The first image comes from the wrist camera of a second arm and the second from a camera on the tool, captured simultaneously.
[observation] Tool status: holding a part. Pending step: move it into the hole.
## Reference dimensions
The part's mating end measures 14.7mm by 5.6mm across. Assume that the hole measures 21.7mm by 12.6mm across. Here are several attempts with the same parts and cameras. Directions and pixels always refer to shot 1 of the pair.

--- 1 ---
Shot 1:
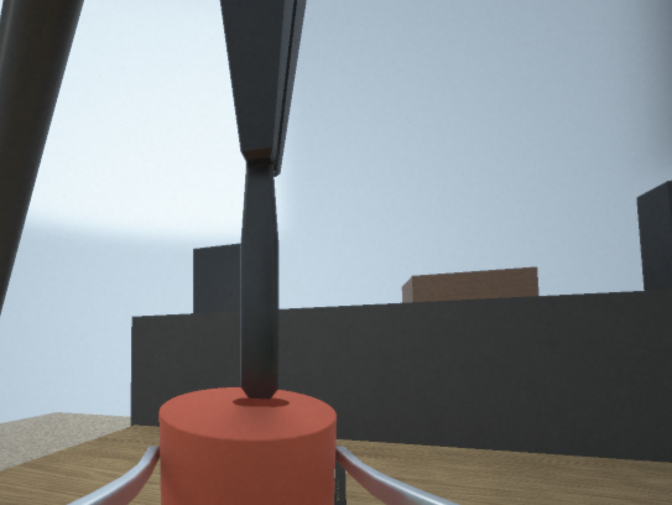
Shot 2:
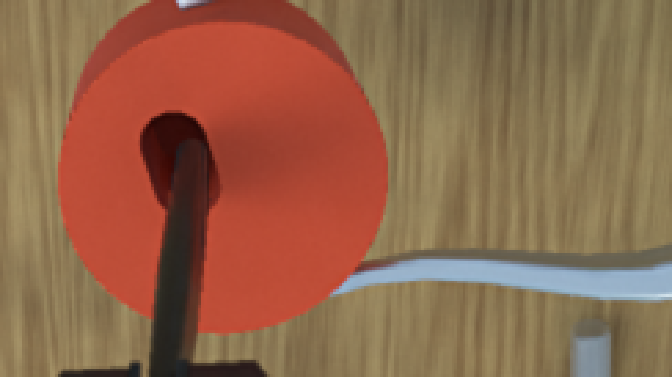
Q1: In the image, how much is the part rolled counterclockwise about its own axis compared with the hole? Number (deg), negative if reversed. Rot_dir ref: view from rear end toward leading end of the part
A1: -14
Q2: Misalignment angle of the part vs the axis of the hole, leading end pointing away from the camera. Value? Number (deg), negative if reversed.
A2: -4
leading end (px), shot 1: (259, 397)
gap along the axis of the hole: 2 mm

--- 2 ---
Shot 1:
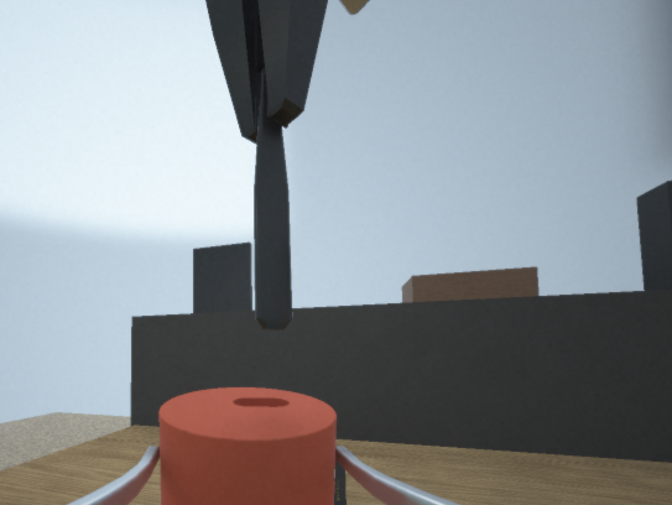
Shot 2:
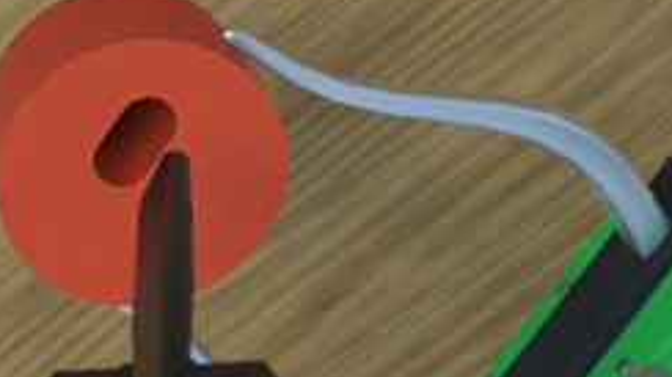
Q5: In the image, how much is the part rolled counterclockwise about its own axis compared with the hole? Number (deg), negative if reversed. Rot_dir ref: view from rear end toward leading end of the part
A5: 9
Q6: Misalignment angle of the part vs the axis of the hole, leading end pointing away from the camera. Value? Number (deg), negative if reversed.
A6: -13
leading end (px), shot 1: (273, 328)
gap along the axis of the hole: 28 mm

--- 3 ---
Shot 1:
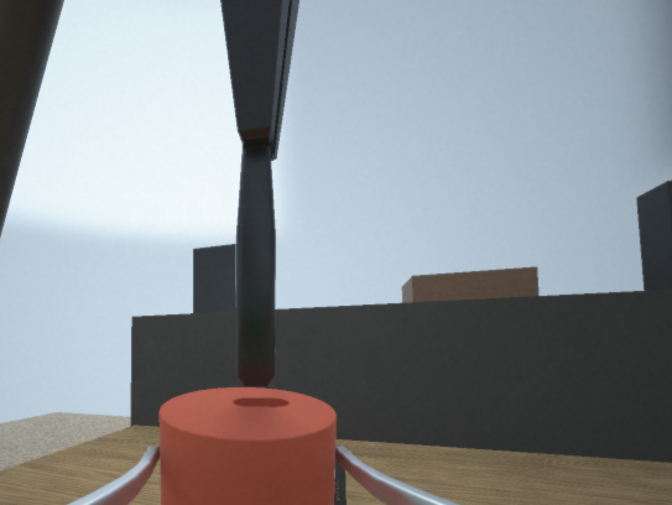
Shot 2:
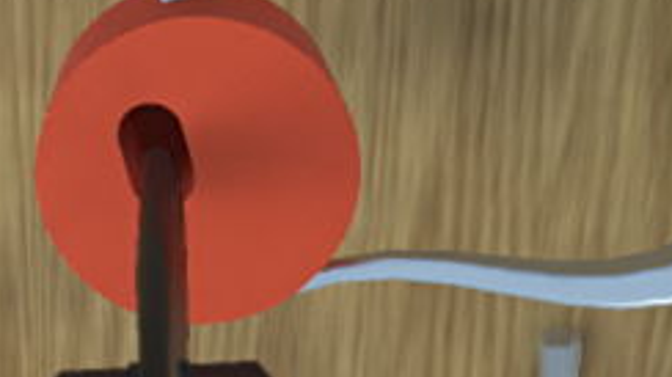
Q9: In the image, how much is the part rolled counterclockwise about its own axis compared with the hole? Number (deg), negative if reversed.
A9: 0
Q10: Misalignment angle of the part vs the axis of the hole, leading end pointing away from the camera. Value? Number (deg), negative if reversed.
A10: 0
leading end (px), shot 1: (255, 385)
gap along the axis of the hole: 7 mm

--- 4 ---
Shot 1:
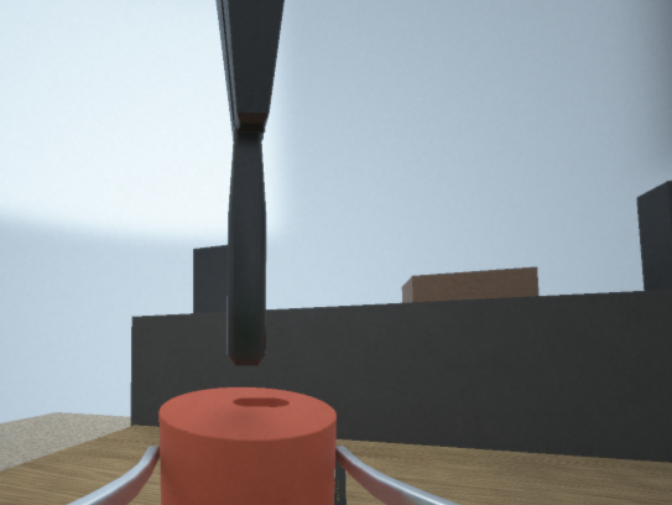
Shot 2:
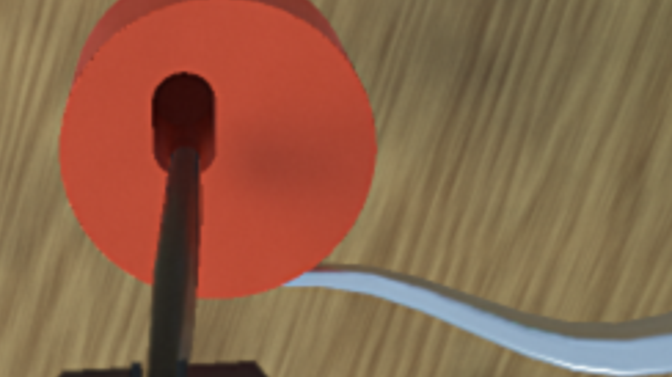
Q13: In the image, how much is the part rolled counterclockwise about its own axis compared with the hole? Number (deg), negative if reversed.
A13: 2
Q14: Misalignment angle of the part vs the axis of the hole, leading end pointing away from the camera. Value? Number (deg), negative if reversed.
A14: -3
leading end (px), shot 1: (246, 365)
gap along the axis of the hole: 14 mm

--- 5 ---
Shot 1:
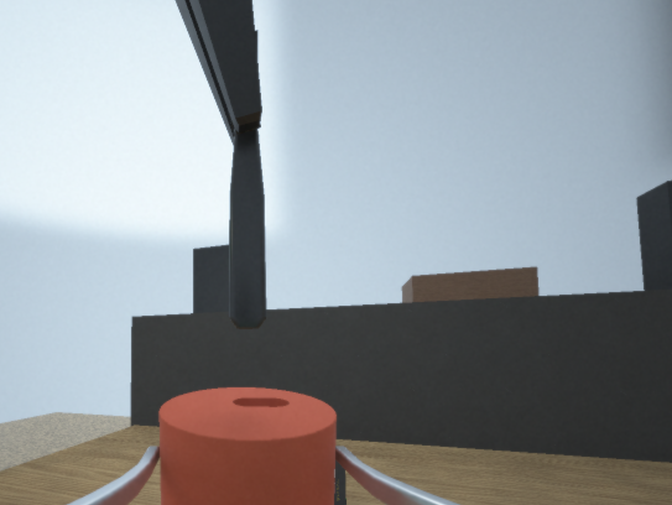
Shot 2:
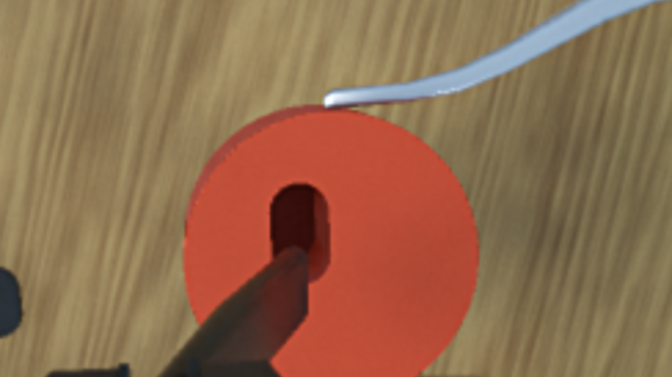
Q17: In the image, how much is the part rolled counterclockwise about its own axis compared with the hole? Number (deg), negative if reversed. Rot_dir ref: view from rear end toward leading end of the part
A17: -3
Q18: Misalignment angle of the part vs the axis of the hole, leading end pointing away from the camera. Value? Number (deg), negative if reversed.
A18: -15
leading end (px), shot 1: (247, 328)
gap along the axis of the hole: 29 mm

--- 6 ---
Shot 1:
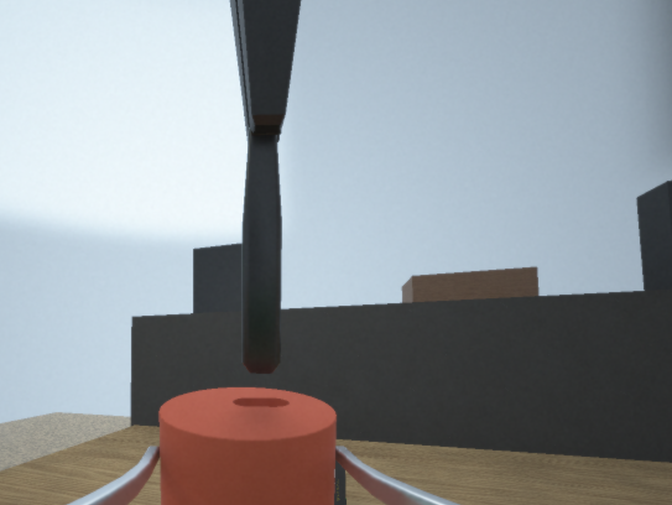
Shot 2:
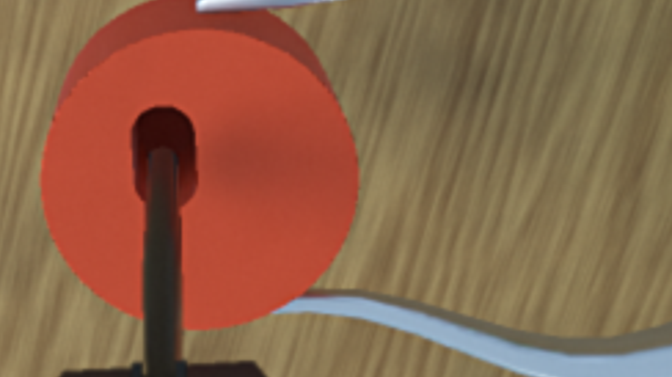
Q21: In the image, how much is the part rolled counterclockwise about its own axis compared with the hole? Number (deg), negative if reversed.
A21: 0
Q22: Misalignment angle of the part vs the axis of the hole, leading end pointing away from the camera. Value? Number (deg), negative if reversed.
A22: 0
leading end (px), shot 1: (261, 372)
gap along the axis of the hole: 12 mm
